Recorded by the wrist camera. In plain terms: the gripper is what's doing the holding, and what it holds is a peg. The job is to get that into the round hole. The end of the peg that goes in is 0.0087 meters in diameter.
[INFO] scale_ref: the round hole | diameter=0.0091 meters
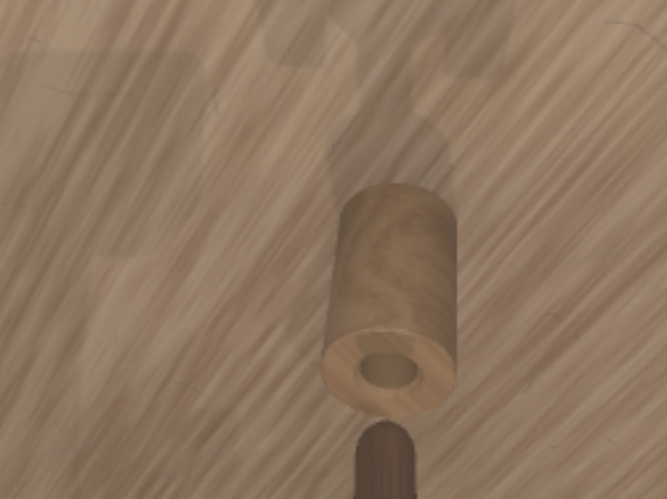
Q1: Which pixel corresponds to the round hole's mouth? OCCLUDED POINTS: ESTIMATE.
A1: (388, 375)

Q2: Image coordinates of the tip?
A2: (385, 428)

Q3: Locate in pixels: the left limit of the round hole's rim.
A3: (359, 373)

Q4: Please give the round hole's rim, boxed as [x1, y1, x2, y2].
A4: [359, 356, 417, 394]

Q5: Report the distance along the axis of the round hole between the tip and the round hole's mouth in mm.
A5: 9 mm

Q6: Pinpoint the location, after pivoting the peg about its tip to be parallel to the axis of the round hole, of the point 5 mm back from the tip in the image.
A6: (383, 461)

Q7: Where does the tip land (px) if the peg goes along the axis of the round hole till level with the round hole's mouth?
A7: (388, 376)

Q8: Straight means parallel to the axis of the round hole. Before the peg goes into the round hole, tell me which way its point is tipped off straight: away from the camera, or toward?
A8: Away

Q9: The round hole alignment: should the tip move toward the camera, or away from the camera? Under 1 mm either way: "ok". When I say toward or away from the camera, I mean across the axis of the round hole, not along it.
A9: ok

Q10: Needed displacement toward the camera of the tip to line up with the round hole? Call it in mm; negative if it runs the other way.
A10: 0
